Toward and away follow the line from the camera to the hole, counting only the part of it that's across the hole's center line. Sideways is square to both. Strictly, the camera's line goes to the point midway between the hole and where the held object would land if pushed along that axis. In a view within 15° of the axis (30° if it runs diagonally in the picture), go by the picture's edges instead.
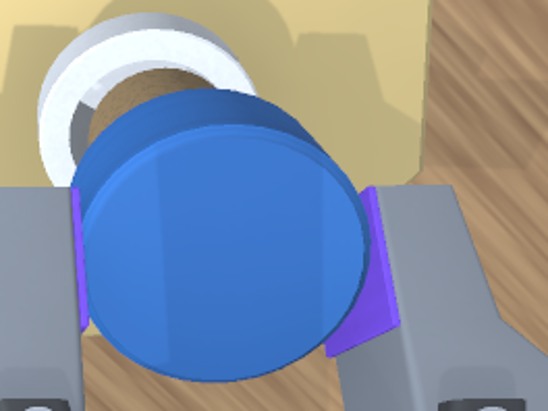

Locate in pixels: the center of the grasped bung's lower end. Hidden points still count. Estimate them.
(160, 136)
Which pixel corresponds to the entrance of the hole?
(149, 135)
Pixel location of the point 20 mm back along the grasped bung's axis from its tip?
(189, 195)
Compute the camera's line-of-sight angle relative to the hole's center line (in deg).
23 degrees
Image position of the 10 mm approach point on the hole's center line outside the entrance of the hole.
(159, 165)
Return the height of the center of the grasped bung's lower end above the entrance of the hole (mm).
2.0 mm
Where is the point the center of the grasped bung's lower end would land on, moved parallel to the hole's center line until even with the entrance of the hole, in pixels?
(158, 130)
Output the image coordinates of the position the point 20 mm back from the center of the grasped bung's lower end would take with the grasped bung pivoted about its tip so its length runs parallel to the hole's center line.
(183, 201)
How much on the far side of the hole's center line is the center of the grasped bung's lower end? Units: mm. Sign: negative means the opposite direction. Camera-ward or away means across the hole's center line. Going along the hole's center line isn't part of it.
-0.3
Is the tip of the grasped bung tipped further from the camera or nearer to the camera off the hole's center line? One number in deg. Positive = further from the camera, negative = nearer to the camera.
2
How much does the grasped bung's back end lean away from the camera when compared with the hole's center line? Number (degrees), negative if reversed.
-2
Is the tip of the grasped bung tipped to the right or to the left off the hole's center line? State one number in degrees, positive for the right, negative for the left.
-2
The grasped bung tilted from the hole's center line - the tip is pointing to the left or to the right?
Left
